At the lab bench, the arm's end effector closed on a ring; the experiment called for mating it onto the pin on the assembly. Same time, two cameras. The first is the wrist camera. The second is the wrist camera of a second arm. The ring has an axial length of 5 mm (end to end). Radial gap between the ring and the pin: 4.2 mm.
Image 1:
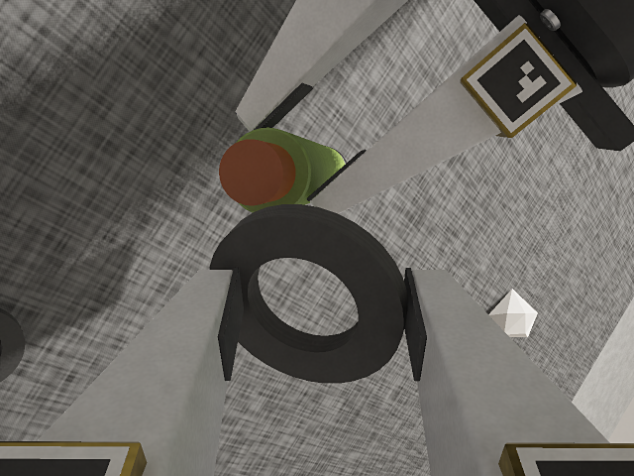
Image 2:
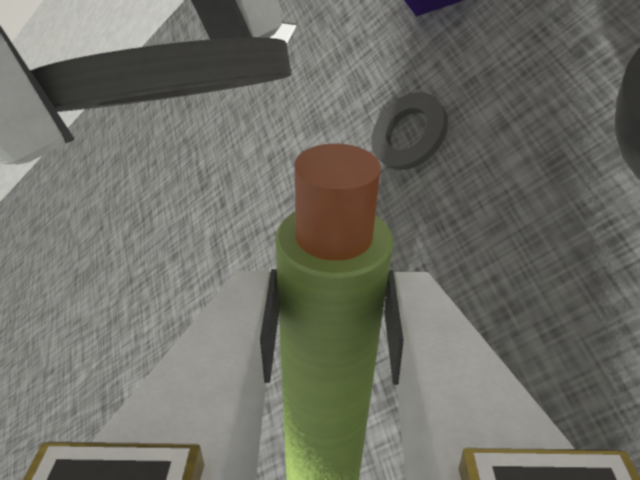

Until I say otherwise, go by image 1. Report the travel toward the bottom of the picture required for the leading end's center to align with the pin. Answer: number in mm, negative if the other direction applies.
-24

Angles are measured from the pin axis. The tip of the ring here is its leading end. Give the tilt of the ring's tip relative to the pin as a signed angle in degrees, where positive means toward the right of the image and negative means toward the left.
+11°

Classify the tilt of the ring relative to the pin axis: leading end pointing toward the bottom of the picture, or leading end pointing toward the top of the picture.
up

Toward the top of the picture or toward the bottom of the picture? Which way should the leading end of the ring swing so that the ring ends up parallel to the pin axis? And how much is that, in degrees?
23 degrees down

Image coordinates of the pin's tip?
(250, 172)

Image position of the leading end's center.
(309, 291)

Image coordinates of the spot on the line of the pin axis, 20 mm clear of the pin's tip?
(221, 173)

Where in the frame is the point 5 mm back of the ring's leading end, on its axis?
(301, 306)

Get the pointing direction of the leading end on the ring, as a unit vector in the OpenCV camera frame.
[0.31, -0.50, 0.81]

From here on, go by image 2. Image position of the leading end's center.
(170, 94)

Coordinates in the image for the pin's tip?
(337, 164)

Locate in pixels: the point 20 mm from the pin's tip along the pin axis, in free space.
(343, 45)

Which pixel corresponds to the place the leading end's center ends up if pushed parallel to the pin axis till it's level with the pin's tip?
(179, 146)

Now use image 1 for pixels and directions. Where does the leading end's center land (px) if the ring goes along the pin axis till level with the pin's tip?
(316, 281)
